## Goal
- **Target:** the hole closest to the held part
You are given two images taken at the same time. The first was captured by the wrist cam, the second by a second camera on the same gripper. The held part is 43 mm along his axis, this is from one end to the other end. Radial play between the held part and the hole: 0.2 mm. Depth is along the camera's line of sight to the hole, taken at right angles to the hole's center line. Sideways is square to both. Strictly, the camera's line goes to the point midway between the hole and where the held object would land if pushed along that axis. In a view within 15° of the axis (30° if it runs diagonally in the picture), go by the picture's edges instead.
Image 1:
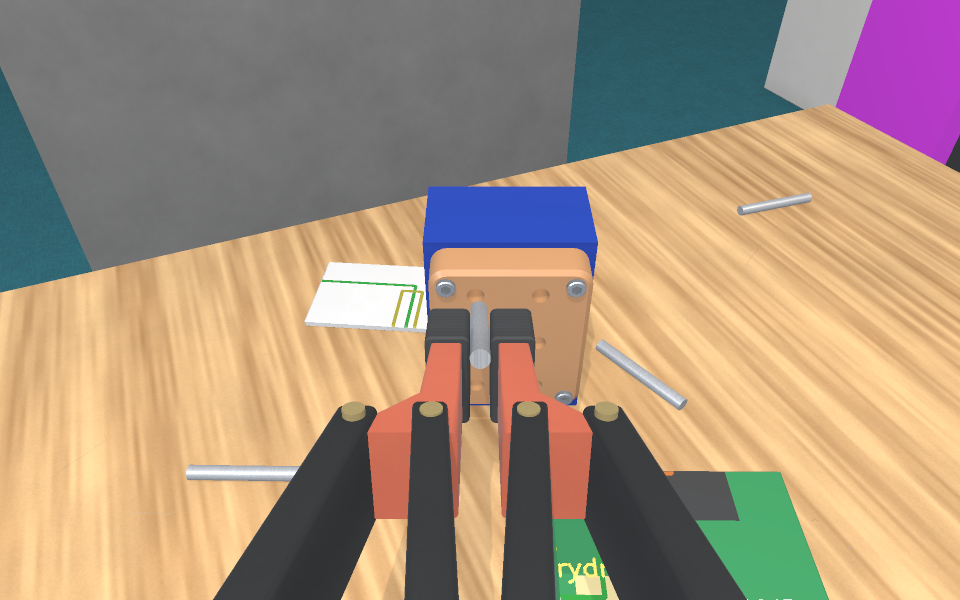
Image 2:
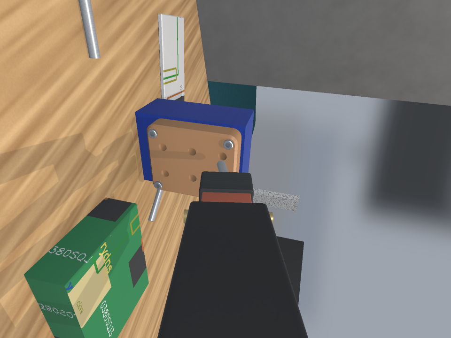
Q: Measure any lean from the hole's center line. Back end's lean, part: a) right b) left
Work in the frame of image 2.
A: a
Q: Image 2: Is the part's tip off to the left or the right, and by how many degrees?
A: The left, 22.7°
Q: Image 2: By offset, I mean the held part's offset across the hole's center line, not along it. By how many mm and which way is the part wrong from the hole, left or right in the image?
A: 1.6 mm right
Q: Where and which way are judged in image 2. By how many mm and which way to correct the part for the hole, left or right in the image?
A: 1.6 mm left
